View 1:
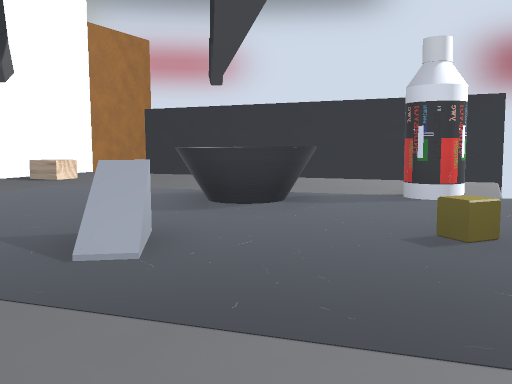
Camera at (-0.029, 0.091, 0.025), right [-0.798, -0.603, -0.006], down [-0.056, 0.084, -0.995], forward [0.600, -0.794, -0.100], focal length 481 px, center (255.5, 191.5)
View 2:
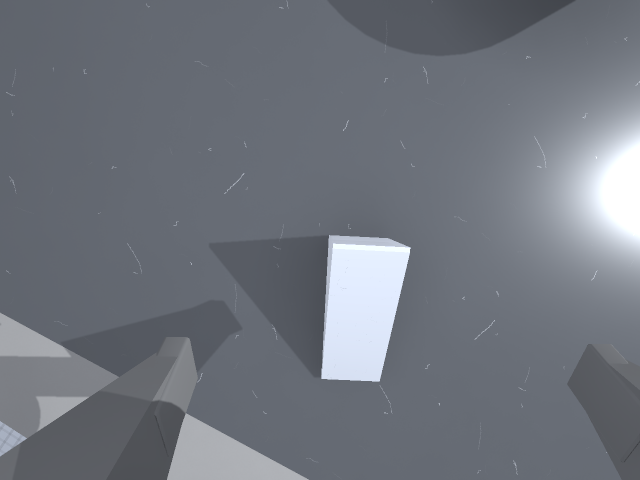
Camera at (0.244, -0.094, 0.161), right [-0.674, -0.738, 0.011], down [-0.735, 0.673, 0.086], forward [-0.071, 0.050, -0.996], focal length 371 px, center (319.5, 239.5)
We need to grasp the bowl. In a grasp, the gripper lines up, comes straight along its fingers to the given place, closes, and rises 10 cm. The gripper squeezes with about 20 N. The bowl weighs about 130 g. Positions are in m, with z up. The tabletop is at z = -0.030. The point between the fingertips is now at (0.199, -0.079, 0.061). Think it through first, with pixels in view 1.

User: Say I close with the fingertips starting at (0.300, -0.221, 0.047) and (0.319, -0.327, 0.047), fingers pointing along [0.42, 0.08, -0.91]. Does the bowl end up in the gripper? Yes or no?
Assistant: Open fingertips: (175, 120) and (232, 123)
Their height above the table: 0.077 m
Way in: clear.
Between the pads: nothing. They close 0.025 m short of it.
Answer: No
